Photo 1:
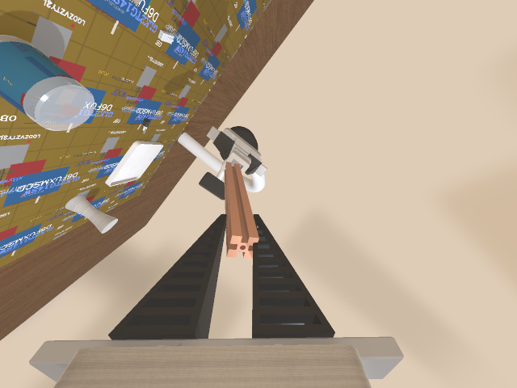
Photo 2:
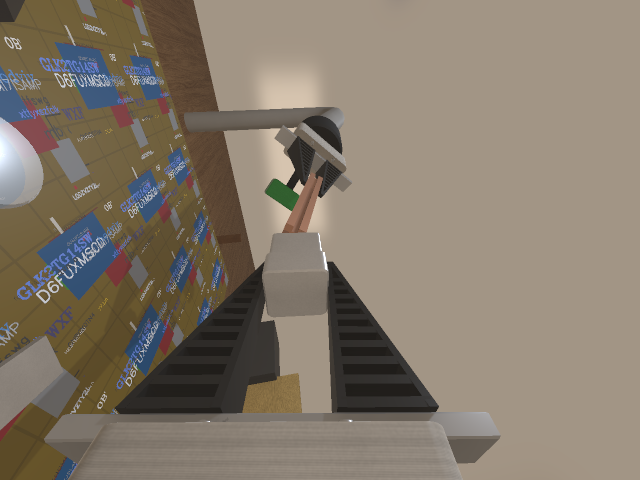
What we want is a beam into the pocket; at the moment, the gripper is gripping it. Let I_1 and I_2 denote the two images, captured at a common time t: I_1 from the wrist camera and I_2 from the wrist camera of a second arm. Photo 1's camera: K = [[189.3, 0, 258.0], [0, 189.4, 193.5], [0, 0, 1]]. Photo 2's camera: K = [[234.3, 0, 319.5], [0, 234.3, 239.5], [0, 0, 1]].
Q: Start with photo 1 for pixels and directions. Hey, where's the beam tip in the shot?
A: (231, 169)
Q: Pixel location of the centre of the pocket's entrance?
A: (235, 167)
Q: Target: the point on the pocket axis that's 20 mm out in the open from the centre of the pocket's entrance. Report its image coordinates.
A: (233, 171)
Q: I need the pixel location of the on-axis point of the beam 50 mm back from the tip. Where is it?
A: (234, 186)
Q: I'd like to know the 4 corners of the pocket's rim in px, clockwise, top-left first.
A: (233, 158), (243, 166), (236, 175), (226, 168)
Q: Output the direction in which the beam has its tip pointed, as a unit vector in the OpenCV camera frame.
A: [-0.17, -0.45, 0.88]
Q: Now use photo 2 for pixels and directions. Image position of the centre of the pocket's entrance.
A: (296, 251)
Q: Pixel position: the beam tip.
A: (292, 236)
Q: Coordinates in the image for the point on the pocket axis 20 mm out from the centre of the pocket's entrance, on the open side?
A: (296, 235)
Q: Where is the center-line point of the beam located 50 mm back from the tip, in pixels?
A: (303, 207)
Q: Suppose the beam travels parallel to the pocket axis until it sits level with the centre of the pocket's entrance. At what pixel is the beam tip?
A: (291, 252)
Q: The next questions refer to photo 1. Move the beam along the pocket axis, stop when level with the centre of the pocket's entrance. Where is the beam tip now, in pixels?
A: (233, 165)
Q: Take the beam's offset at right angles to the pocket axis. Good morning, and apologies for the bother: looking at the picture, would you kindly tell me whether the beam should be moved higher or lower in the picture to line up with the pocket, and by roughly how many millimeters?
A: Lower, by 3 mm
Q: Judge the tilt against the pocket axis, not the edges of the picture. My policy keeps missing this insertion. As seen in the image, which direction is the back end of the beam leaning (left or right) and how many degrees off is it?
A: Right, 9 degrees
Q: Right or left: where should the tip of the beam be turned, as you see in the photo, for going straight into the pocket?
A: right
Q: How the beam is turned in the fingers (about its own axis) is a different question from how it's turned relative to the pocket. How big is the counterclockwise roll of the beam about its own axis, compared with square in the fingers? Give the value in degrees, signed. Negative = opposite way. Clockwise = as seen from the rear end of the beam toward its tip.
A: -13
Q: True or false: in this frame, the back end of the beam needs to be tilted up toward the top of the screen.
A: True
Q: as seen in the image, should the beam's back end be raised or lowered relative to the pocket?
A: it should be raised.
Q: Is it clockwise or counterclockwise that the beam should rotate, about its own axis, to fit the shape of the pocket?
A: clockwise
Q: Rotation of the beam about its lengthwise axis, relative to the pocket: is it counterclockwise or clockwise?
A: counterclockwise
